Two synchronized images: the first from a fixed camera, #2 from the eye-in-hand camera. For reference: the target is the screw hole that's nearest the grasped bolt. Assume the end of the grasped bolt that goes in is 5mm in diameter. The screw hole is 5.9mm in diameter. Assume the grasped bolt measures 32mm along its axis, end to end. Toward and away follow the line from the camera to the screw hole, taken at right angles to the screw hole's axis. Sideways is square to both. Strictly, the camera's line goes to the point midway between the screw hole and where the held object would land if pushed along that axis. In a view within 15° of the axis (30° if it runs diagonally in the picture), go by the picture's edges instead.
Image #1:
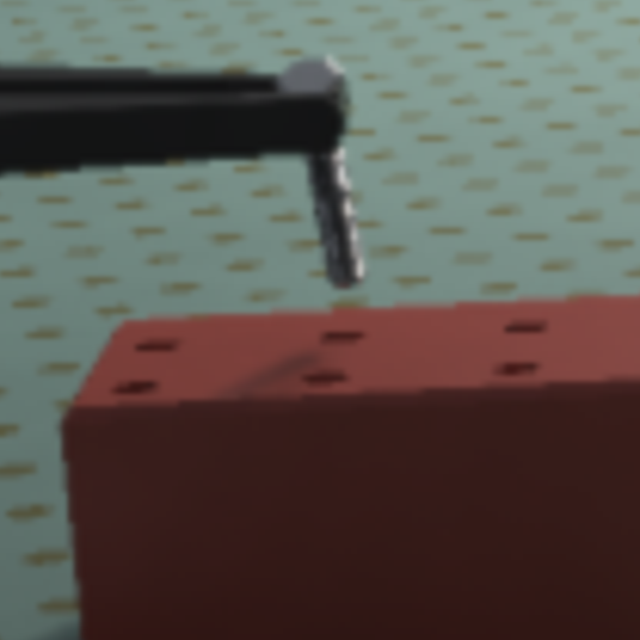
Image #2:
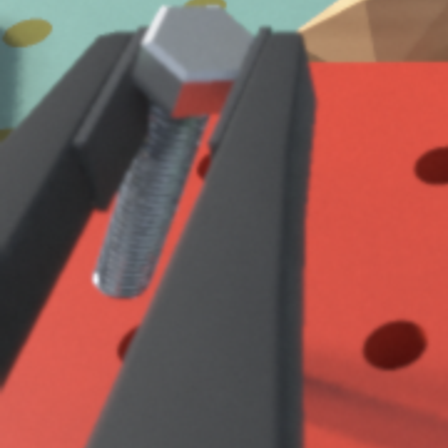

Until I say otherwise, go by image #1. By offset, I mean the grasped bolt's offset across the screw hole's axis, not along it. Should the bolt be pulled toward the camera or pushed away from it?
pulled
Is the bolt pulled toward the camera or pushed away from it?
pushed
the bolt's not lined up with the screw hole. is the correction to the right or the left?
to the left
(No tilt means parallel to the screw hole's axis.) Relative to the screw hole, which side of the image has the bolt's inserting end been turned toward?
Right
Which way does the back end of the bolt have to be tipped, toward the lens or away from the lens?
Away from the lens
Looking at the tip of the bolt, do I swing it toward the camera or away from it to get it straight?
Toward
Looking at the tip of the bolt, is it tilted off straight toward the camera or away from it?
Away
